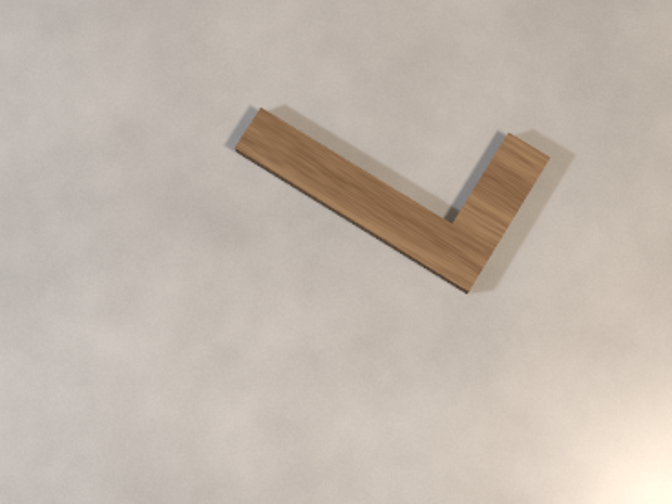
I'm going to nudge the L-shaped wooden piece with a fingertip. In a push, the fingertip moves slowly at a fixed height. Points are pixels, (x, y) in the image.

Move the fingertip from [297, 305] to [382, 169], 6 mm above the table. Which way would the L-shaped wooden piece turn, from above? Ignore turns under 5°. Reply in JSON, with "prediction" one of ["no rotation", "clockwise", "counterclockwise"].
{"prediction": "clockwise"}
